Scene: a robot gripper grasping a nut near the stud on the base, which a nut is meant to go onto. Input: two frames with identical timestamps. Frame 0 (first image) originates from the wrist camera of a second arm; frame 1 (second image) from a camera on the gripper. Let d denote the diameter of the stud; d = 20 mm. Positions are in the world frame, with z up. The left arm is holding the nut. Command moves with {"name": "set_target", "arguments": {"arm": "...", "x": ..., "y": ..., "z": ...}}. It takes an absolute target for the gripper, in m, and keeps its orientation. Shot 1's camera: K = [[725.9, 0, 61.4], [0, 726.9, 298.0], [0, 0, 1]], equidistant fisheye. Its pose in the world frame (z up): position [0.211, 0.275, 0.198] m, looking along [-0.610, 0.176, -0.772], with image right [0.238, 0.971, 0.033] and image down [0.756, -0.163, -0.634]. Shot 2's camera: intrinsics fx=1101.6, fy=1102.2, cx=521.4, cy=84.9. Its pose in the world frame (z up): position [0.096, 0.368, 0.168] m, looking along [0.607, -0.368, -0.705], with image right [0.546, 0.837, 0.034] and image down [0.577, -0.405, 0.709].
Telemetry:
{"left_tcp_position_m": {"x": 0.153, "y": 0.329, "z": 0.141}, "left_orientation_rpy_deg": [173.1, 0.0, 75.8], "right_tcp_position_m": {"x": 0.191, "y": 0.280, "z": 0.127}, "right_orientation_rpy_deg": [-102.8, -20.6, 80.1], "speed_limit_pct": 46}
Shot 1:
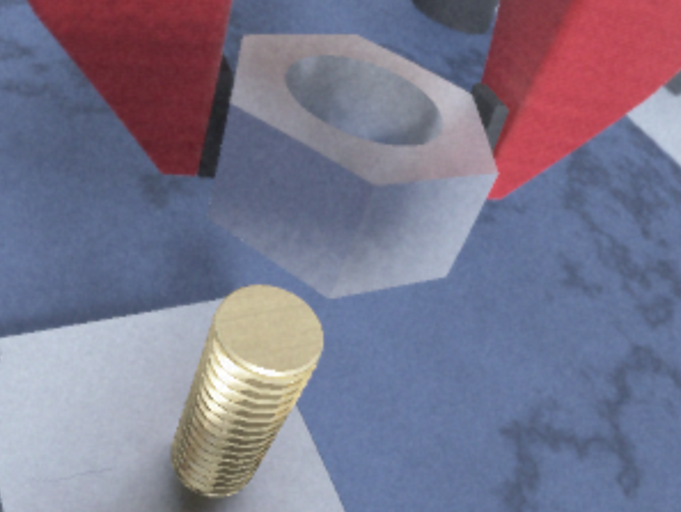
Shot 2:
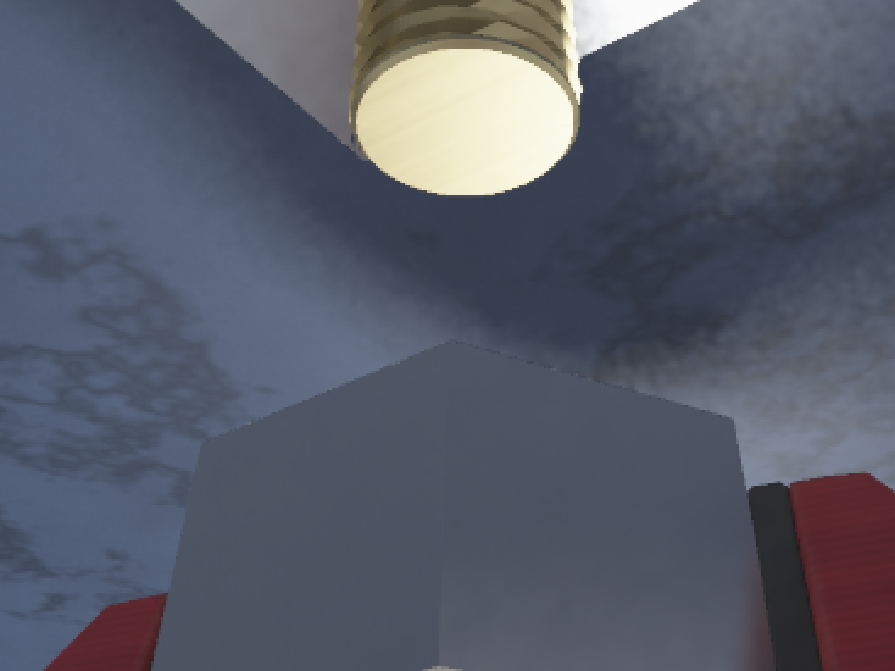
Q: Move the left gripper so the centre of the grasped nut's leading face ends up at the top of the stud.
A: {"name": "set_target", "arguments": {"arm": "left", "x": 0.150, "y": 0.330, "z": 0.110}}
